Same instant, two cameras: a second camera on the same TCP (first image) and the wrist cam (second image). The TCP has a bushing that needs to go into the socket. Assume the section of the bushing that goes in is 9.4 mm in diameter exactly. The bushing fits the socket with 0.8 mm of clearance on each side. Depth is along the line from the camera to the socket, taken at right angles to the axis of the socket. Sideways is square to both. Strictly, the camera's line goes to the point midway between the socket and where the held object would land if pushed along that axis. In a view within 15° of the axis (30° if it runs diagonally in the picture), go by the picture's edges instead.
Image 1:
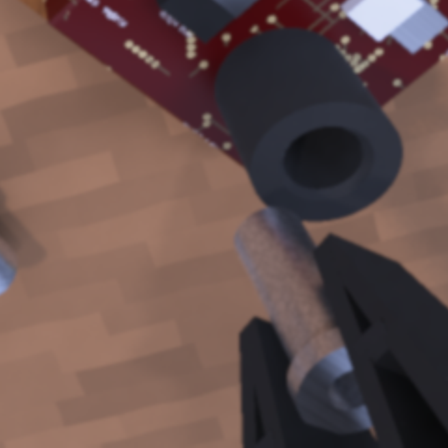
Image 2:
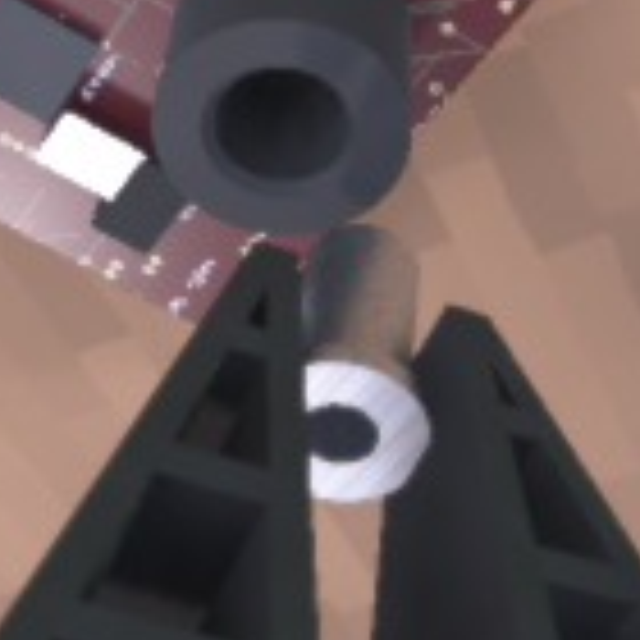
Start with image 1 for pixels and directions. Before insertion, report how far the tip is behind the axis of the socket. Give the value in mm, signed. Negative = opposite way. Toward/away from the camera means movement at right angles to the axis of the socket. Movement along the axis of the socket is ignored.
+0.4
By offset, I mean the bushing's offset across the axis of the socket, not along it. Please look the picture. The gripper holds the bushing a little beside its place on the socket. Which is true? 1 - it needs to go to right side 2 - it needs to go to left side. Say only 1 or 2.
1
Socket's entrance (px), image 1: (326, 164)
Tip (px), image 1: (268, 236)
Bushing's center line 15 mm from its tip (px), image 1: (331, 349)
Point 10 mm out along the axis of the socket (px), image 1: (363, 228)
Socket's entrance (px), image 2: (281, 132)
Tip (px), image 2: (361, 273)
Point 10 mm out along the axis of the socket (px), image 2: (273, 210)
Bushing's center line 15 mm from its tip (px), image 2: (344, 394)
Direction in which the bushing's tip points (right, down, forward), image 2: [0.08, -0.50, 0.86]
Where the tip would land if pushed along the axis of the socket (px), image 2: (362, 224)
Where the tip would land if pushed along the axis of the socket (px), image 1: (251, 195)
